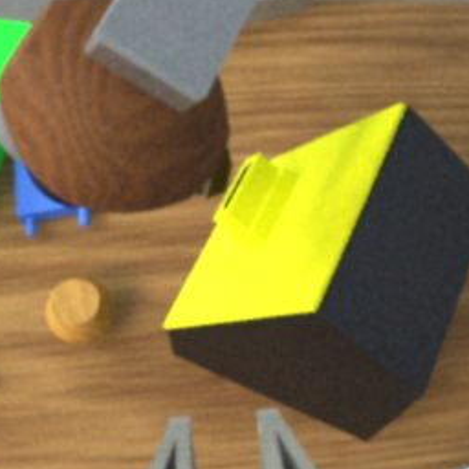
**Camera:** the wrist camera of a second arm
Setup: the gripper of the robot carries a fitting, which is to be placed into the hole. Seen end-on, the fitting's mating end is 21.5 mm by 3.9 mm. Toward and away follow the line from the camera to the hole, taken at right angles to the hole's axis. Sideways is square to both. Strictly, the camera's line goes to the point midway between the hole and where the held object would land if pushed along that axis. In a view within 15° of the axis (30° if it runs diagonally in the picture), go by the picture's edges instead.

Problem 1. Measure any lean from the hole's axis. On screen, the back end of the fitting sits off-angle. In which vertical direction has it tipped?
Down
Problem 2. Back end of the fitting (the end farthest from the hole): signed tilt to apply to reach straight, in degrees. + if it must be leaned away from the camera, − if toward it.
8.7°
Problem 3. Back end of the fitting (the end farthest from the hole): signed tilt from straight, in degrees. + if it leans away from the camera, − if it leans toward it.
-8.7°
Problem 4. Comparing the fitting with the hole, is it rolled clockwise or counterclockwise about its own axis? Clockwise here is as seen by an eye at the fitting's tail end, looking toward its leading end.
Counterclockwise
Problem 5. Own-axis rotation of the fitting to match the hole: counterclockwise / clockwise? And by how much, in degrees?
16.3° clockwise
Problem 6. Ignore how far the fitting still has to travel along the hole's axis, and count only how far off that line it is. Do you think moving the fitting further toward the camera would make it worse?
Yes
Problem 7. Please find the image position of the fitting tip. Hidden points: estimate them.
(227, 179)
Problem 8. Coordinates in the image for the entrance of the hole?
(236, 186)
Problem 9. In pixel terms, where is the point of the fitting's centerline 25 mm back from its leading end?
(145, 121)
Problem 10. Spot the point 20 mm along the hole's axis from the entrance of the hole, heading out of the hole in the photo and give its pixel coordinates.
(191, 151)
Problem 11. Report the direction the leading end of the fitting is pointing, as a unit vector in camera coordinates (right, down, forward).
[0.73, 0.42, 0.54]
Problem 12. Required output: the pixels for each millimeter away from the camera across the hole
0.9
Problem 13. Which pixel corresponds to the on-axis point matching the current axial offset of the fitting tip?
(183, 145)
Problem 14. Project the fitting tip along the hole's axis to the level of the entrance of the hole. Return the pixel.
(297, 234)
